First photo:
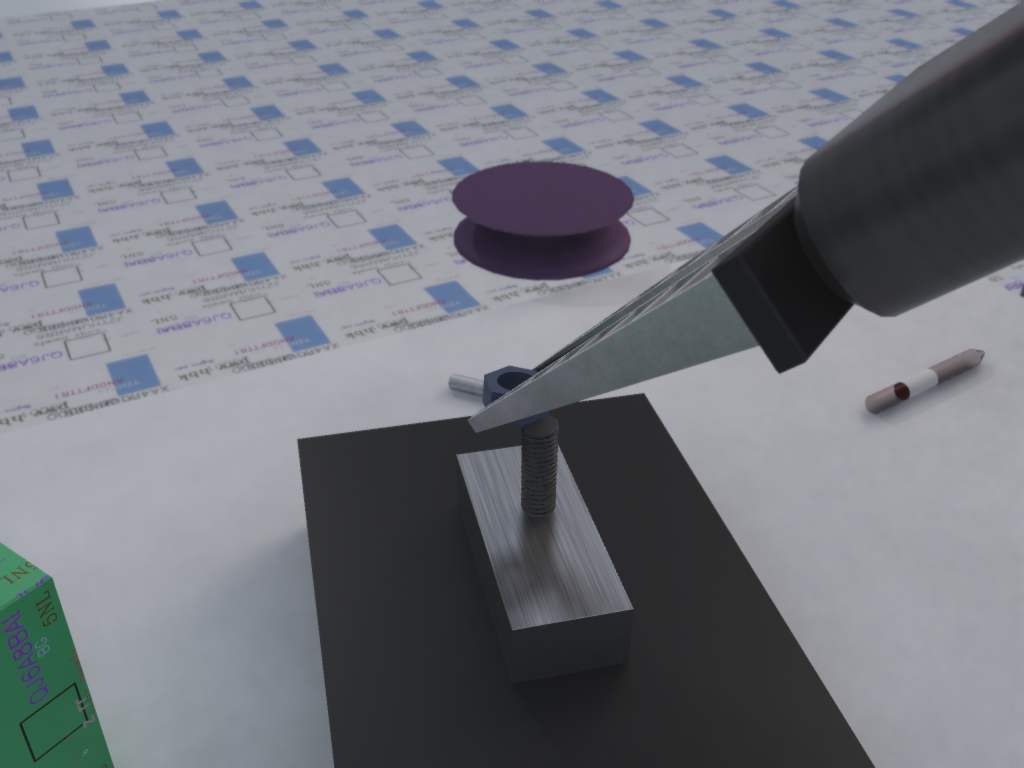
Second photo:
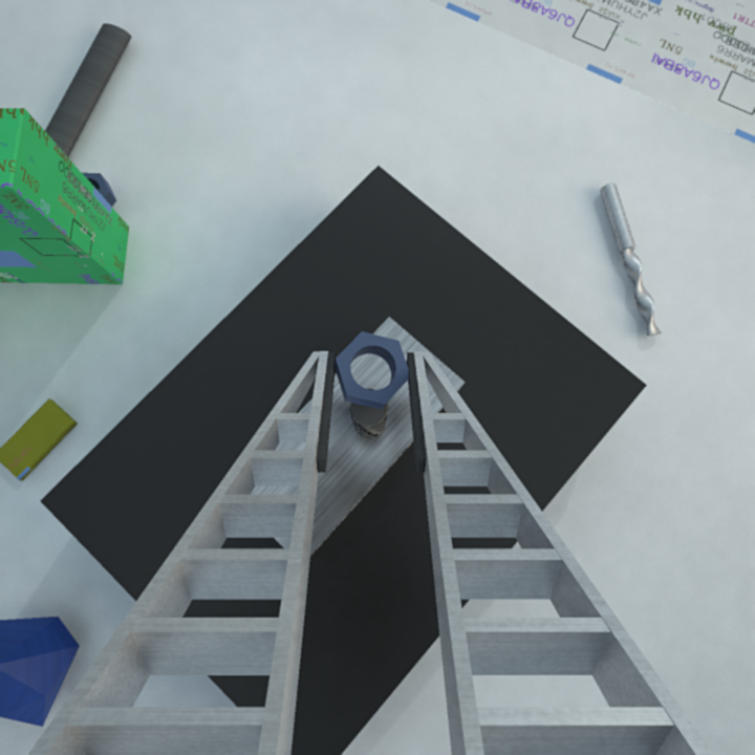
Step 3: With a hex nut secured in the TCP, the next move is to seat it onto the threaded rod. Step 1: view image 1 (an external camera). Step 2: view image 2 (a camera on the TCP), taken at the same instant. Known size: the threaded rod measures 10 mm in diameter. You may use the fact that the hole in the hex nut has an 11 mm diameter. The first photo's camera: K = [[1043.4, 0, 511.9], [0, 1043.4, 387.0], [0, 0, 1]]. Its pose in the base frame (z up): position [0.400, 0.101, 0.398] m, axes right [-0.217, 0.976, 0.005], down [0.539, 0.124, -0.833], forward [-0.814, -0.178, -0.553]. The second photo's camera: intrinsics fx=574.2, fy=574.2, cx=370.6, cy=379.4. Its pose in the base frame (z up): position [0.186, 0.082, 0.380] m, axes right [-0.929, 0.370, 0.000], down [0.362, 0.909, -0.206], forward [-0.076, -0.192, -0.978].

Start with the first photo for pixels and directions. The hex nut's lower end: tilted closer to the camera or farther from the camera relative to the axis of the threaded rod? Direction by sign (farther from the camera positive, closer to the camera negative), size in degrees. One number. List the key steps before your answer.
Lower end at [515, 409]
10 mm back along its center line: [517, 376]
If it were straight, that would be at [515, 378]
The difference has a component of 1.9 px farther from the camera
At about 2.07 px/mm, that's 1.9 / 2.07 = 0.9 mm
Its top leans asin(0.9 / 10) = 5° that way, so its lower end points closer to the camera
Answer: -5

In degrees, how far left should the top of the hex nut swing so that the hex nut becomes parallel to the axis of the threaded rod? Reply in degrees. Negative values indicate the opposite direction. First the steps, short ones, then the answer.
Lower end at [515, 409]
10 mm back along its center line: [517, 376]
If it were straight, that would be at [515, 378]
The difference has a component of 2.5 px right
At about 3.8 px/mm, that's 2.5 / 3.8 = 0.7 mm
Its top leans asin(0.7 / 10) = 4° that way, so its lower end points left
Answer: +4

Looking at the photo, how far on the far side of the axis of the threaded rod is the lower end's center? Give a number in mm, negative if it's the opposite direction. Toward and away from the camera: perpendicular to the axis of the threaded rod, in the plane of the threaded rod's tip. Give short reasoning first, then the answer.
Lower end at [515, 409], threaded rod at [540, 423]
Gap along the axis ≈ 1.1 mm
Pushed straight on, it lands at [515, 412]
Its miss has a component of 9.8 px farther from the camera
Scale that way ≈ 2.16 px/mm
Offset = 9.8 / 2.16 = 4.5 mm
Answer: +4.5

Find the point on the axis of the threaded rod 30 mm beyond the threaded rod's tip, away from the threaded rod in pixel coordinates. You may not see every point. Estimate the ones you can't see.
[542, 324]

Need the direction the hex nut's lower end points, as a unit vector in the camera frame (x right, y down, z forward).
[-0.07, 0.88, 0.47]

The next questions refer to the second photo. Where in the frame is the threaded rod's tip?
[369, 407]

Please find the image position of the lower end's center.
[369, 374]

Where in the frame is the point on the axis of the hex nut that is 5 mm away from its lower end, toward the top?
[371, 370]

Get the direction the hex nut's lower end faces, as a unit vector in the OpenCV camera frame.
[-0.11, 0.20, 0.97]

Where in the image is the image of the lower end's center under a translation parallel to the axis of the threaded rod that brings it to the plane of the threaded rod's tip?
[369, 375]
